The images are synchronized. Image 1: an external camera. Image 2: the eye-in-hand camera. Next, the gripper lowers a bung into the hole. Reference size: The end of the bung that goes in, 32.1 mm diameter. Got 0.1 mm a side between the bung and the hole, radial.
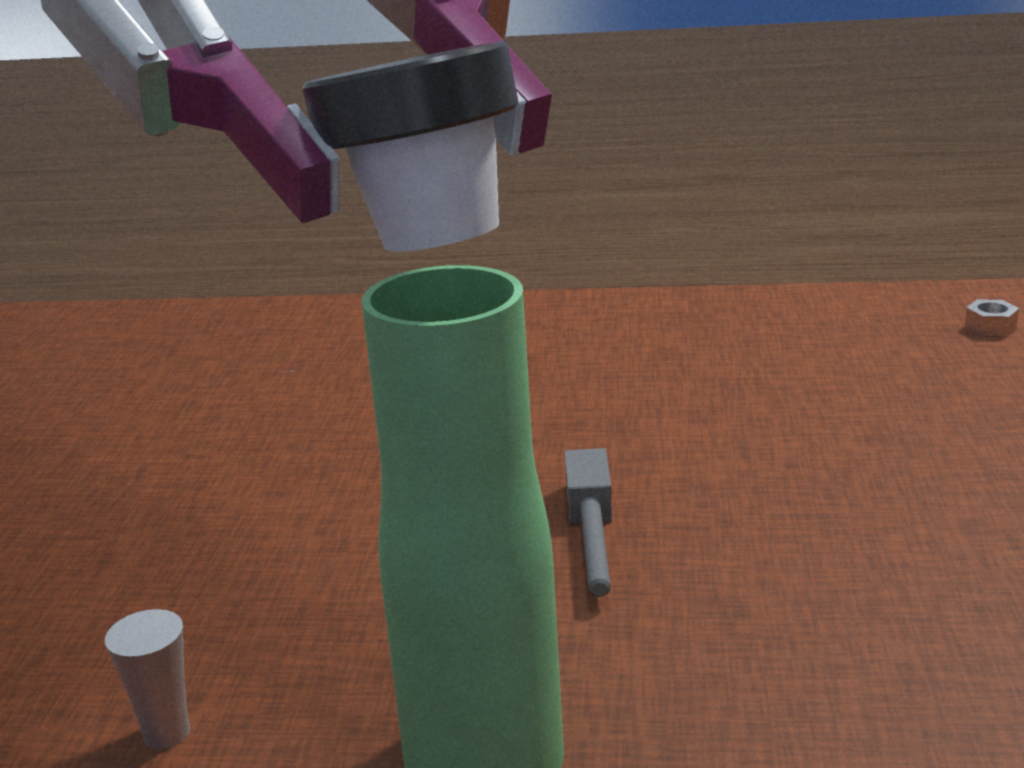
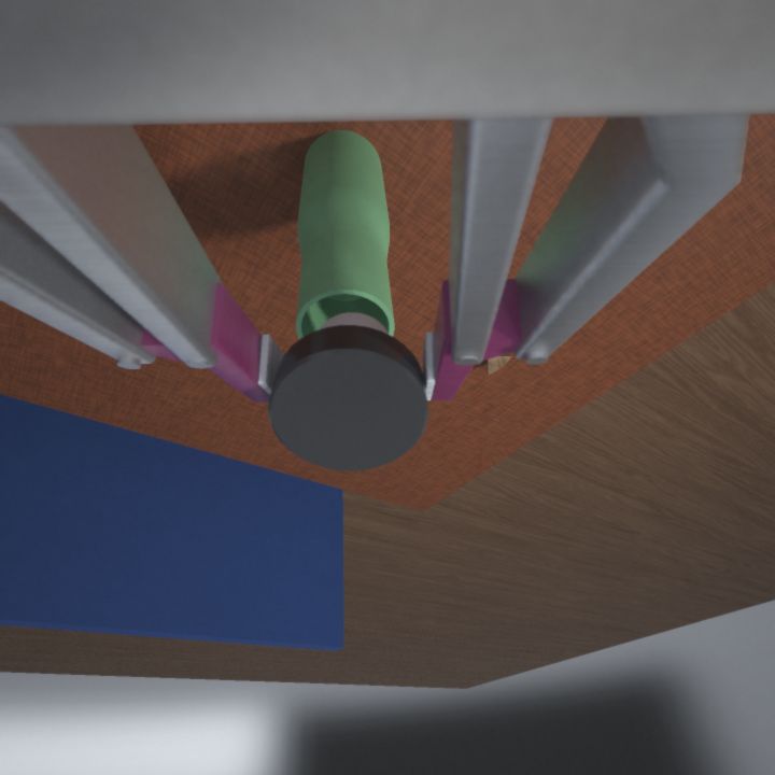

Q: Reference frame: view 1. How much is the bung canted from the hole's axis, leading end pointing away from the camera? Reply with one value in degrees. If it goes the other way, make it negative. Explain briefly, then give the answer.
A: If it were straight, the bung would be seen about 71° from end-on
It's seen about 81° from end-on
Its tail end leans 81 - 71 = 10° away from the camera, so its leading end points toward the camera
Final answer: -10
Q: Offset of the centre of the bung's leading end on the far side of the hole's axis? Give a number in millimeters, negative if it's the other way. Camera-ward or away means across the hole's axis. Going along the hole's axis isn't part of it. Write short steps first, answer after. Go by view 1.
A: View 1: leading end at [441, 235], hole at [442, 293]
View 2: leading end at [353, 345], hole at [345, 329]
Let g be the gap along the axis, d the offset away from view 1's camera, and s the offset to the right in view 1
s ≈ 1.0 mm
In view 1 it looks 12.8 mm out along the axis: 0.93 g + 0.36 d = 12.8
In view 2 it looks 5.6 mm out along the axis: 0.66 g - 0.69 d + 0.29 s = 5.6
Solving: g = 12.2 mm, d = 4.0 mm
Final answer: 4.0
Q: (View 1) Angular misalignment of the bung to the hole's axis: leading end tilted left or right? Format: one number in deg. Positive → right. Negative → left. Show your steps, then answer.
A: Leading end at [441, 235]
30 mm back along its center line: [412, 100]
If it were straight, that would be at [429, 101]
The difference has a component of 17.5 px left
At about 4.68 px/mm, that's 17.5 / 4.68 = 3.7 mm
Its tail end leans asin(3.7 / 30) = 7° that way, so its leading end points right
Final answer: 7
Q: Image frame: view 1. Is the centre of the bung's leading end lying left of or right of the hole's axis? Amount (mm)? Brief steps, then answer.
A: Leading end at [441, 235], hole at [442, 293]
Gap along the axis ≈ 12.2 mm
Pushed straight in, it lands at [446, 287]
Its miss has a component of 4.7 px right
Scale that way ≈ 4.45 px/mm
Offset = 4.7 / 4.45 = 1.1 mm
Final answer: right, 1.1 mm
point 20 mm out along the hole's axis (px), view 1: [434, 207]
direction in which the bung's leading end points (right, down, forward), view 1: [0.20, 0.94, 0.27]
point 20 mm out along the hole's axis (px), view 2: [346, 368]
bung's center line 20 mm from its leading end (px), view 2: [351, 379]
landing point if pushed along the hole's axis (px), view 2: [352, 322]
